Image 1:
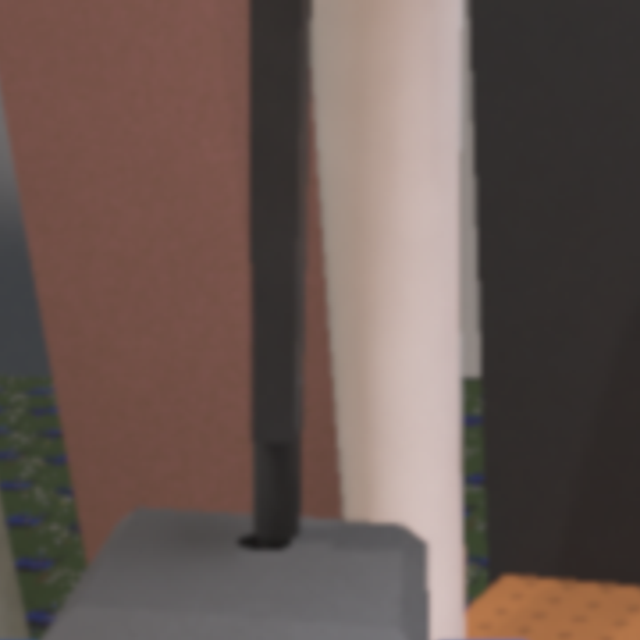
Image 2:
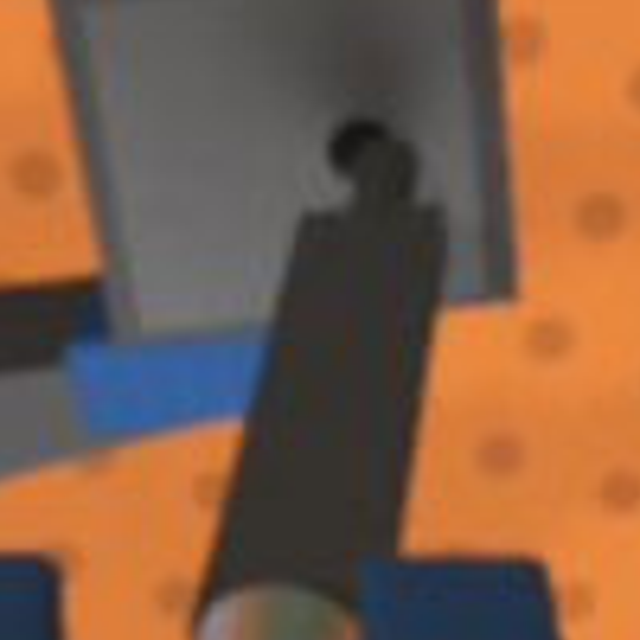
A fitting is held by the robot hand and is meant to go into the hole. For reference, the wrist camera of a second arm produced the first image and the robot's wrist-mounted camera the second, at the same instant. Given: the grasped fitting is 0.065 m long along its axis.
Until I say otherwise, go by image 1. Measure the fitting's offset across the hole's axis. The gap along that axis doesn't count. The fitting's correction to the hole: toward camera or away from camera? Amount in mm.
Toward camera, 1.5 mm.
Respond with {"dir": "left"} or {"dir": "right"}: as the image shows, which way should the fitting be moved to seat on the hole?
{"dir": "left"}
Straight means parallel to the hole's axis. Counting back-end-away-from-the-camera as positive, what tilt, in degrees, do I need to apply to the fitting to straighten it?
7.1 degrees
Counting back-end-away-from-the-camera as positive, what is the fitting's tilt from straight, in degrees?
-7.1 degrees
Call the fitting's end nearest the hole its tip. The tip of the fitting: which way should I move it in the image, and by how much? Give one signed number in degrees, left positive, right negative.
1.7°
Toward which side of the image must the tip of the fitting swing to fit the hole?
Left
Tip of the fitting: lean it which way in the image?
Left
